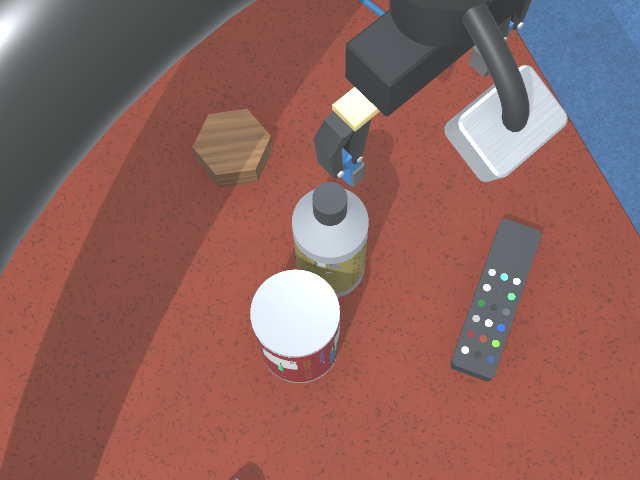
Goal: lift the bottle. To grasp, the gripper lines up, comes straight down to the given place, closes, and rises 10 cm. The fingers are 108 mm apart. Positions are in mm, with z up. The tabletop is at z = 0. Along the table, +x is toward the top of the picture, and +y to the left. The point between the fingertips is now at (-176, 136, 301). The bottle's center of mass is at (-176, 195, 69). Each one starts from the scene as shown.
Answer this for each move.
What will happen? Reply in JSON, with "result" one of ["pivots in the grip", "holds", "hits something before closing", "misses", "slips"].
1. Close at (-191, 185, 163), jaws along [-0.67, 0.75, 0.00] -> {"result": "slips"}
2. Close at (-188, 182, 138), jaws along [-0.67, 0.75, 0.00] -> {"result": "slips"}
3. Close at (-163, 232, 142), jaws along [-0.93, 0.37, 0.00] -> {"result": "misses"}
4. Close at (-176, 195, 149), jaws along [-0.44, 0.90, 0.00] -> {"result": "holds"}
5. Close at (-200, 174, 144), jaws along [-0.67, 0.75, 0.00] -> {"result": "misses"}
